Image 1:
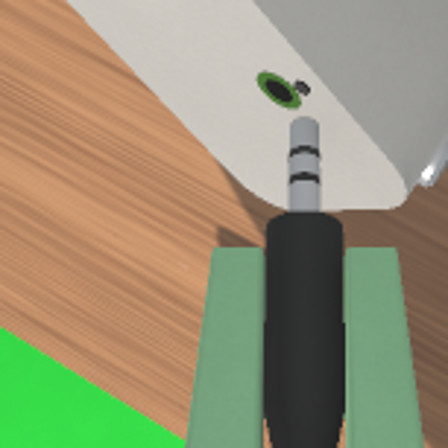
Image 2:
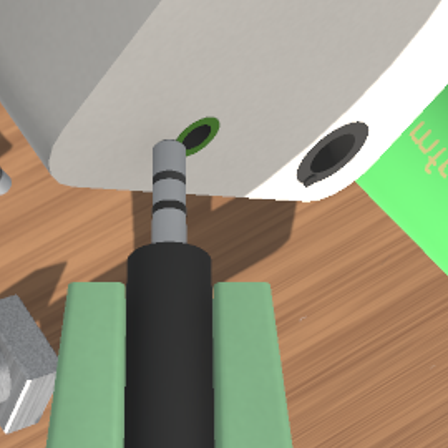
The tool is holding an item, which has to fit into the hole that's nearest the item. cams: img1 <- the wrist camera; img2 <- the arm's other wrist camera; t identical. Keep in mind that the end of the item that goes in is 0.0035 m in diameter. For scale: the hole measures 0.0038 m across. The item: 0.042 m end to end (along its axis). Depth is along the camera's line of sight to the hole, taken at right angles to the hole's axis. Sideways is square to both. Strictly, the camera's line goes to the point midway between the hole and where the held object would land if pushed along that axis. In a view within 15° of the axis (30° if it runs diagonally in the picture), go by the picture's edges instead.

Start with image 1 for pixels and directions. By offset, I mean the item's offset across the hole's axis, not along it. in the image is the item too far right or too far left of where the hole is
too far right
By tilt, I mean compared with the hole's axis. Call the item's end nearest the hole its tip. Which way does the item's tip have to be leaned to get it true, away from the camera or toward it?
Toward
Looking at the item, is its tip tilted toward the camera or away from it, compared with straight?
away
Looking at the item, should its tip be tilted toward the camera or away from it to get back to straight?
toward
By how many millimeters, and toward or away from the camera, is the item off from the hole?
1.0 mm away from the camera.
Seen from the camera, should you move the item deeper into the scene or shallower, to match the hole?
Shallower
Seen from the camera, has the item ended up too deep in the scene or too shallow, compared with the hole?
Too deep
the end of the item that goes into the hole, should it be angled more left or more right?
right
